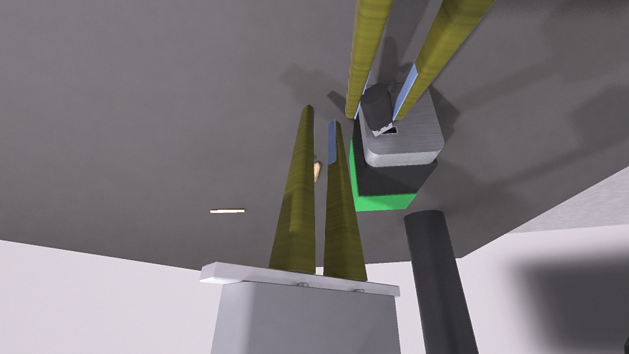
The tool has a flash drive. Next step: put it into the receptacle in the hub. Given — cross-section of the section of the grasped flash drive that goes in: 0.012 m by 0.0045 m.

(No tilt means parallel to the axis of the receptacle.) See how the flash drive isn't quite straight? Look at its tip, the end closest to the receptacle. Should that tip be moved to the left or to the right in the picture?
Left

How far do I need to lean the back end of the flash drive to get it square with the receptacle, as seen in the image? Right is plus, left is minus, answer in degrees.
12°

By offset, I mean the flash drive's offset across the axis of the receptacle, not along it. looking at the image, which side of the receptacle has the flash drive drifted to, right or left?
left

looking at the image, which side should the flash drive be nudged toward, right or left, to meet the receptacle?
right

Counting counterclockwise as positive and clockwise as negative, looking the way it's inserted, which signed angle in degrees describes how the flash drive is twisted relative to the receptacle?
21°

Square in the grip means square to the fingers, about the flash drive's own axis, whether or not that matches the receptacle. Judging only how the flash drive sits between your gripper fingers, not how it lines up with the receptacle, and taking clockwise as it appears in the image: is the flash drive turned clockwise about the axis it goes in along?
No

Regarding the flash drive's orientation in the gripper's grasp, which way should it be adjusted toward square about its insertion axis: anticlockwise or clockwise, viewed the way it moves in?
Clockwise

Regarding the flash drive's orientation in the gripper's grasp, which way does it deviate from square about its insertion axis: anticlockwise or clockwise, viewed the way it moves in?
Anticlockwise

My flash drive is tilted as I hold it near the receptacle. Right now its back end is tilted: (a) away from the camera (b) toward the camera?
b

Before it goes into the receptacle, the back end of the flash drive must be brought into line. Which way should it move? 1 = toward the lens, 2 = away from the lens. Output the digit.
2

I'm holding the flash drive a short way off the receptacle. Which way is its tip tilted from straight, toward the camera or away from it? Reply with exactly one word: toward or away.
away

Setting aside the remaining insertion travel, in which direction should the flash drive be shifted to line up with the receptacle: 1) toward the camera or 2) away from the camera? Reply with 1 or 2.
2
